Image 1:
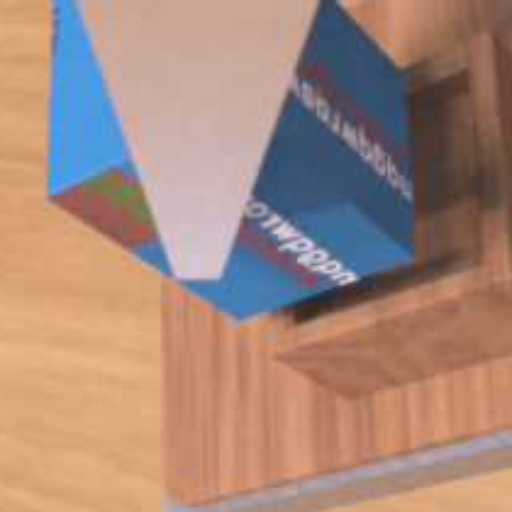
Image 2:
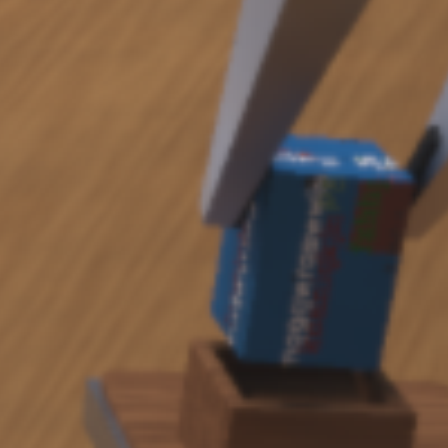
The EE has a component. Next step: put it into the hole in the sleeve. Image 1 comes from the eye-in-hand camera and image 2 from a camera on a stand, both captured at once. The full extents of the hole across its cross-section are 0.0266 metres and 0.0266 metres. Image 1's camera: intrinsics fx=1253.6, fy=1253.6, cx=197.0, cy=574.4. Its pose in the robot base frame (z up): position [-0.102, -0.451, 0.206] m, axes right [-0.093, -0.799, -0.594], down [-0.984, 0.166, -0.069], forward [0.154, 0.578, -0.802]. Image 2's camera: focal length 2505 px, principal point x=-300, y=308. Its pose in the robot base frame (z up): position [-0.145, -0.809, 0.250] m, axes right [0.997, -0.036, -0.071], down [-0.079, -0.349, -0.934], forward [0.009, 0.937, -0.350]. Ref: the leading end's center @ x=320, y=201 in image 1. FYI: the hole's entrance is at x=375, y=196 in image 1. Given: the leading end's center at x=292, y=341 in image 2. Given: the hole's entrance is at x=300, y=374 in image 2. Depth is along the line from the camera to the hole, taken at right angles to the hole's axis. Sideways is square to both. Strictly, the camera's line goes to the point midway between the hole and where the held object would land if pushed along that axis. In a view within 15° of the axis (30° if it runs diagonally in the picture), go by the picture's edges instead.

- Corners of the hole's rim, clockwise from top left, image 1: x=283, y=142, x=465, y=63, x=481, y=258, x=290, y=322
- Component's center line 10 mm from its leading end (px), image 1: x=276, y=164
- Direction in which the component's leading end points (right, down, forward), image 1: [0.61, 0.22, 0.76]
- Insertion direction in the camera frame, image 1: [0.60, 0.20, 0.77]
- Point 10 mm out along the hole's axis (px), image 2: x=308, y=323
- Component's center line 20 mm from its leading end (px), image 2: x=310, y=239
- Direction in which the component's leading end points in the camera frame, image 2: [-0.08, 0.94, 0.33]
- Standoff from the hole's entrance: 4.2 mm
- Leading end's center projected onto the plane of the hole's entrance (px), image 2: x=289, y=362
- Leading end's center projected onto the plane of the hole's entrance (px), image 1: x=338, y=215
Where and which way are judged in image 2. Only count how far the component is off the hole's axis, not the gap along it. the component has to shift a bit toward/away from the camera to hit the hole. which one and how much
toward, 5.1 mm
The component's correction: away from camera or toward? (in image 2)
Toward the camera.
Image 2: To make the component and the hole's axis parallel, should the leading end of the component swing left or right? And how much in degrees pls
1° right
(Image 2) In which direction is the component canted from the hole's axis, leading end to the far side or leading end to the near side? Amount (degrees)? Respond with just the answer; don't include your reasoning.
1° to the near side
